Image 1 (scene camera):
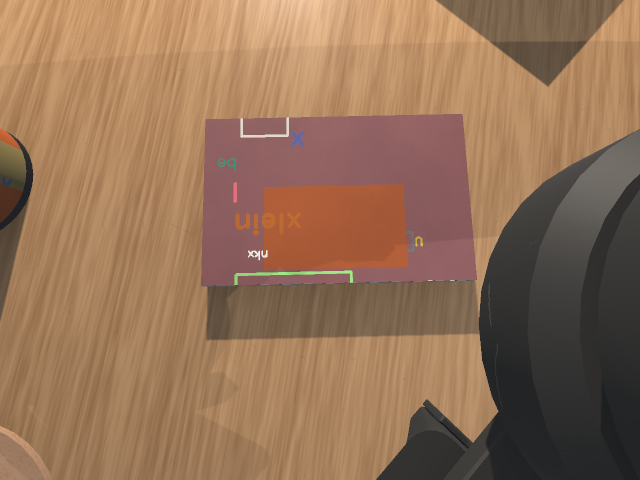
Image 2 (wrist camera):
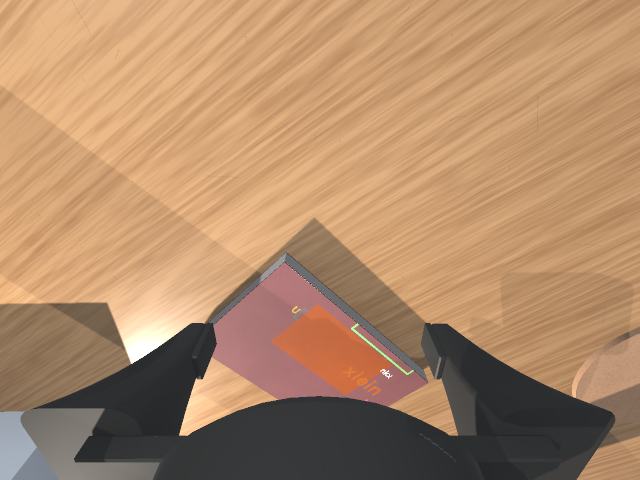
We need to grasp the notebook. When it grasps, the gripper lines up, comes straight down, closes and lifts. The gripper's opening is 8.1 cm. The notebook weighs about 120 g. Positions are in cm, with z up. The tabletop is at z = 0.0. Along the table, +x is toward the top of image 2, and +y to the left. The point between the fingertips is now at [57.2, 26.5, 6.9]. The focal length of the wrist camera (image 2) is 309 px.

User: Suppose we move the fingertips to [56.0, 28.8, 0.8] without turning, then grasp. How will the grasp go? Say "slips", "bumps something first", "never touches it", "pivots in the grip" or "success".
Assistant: slips
